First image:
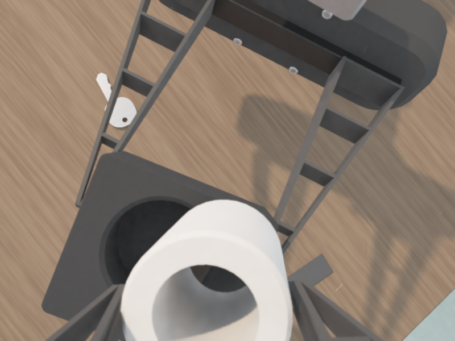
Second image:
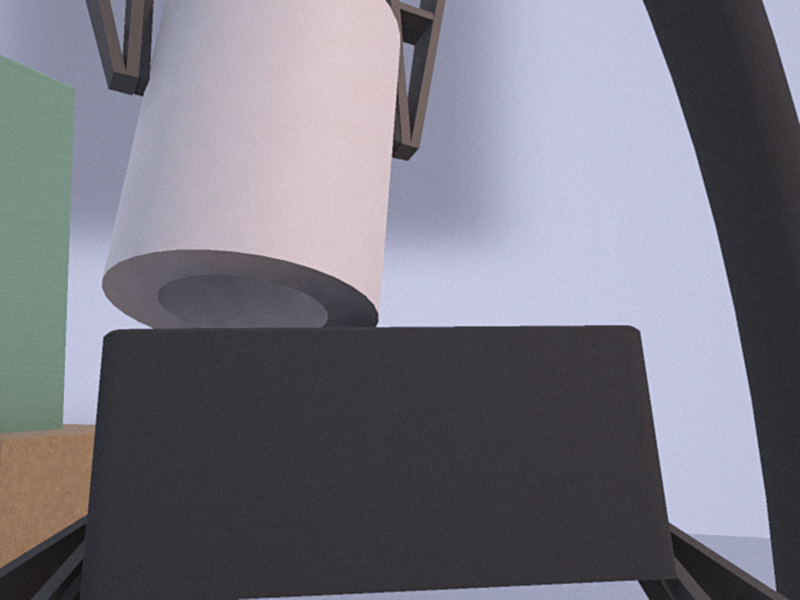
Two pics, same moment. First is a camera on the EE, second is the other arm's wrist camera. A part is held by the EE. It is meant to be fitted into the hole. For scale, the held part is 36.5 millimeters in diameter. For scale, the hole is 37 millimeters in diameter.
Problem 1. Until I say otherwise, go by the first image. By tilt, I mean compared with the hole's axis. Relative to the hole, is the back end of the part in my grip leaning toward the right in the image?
No
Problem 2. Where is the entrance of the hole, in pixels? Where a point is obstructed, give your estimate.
x=160, y=256
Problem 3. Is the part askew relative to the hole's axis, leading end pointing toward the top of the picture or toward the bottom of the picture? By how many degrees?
0 degrees
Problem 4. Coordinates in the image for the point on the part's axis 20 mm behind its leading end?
x=217, y=276
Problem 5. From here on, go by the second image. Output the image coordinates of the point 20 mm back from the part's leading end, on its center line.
x=263, y=180
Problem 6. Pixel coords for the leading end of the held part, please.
x=243, y=309
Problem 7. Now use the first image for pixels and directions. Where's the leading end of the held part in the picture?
x=223, y=257
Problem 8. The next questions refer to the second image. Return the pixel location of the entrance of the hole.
x=378, y=377
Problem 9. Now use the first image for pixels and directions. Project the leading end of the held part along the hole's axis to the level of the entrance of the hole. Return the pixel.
x=223, y=251
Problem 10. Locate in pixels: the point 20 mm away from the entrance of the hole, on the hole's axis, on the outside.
x=152, y=274
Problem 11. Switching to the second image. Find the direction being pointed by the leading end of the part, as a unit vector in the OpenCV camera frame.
[-0.06, 0.92, -0.38]
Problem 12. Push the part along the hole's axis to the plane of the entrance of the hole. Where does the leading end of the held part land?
x=242, y=363
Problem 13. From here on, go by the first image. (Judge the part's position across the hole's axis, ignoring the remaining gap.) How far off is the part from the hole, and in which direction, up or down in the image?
1.4 mm up
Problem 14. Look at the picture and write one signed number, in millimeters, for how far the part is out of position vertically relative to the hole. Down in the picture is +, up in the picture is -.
-1.4 mm
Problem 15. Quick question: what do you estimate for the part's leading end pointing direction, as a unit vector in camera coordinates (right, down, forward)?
[0.07, -0.07, 1.00]
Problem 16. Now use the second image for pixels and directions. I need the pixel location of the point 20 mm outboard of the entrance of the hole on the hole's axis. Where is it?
x=374, y=250
